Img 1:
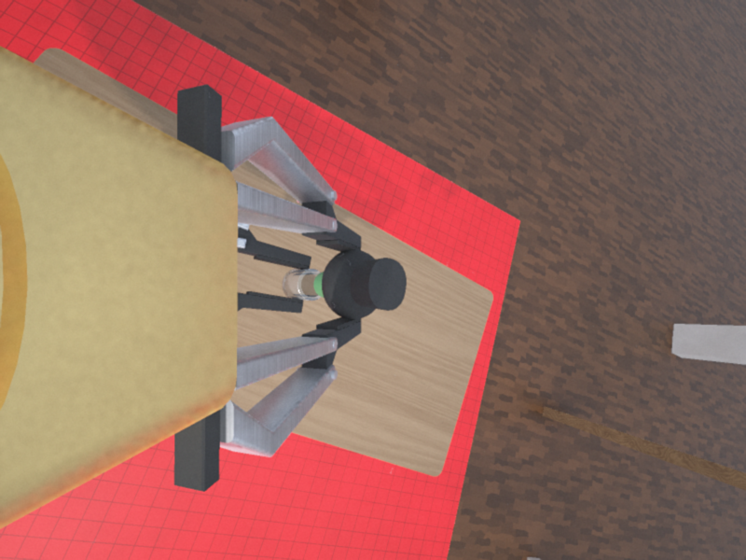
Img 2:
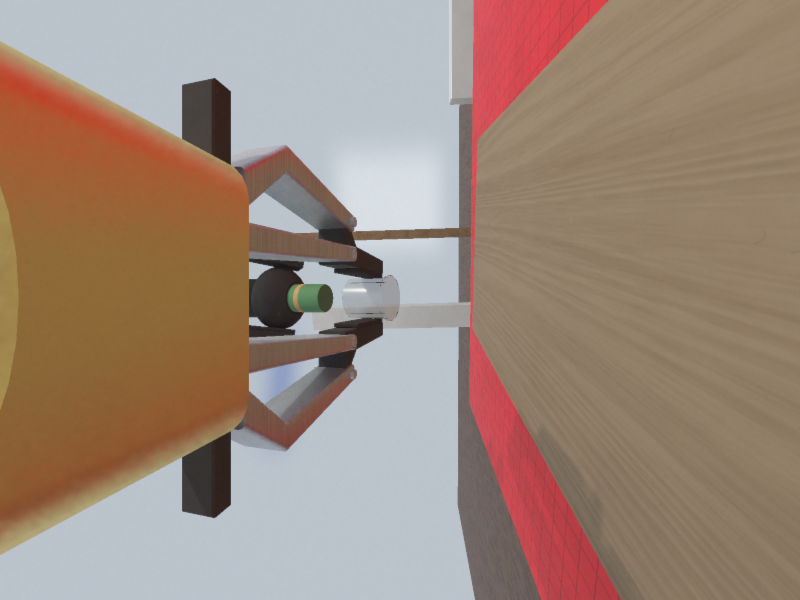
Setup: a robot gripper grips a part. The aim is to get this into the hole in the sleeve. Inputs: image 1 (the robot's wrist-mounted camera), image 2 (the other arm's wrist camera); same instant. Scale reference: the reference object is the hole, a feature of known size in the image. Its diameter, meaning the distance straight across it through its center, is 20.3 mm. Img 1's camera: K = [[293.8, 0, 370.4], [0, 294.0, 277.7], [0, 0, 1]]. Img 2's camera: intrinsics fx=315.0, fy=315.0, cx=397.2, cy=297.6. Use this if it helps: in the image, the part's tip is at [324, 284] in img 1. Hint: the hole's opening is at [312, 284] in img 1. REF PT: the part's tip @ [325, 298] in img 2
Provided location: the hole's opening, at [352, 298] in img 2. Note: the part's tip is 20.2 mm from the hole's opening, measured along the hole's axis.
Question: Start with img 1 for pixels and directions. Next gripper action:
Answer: It's lined up and straight, so guide it straight in.
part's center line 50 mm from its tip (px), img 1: [365, 284]
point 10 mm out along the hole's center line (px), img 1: [318, 284]
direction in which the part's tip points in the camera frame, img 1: [-0.63, 0.02, 0.78]
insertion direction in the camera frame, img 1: [-0.63, 0.02, 0.78]
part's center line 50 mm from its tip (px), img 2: [268, 298]
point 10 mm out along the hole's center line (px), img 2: [338, 298]
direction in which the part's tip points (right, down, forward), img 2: [0.93, 0.00, -0.36]
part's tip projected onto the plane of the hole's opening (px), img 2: [351, 298]
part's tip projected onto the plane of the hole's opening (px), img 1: [312, 284]

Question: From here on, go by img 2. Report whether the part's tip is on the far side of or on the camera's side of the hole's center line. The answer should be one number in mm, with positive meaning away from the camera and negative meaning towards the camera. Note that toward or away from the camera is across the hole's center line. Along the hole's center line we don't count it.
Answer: -0.3
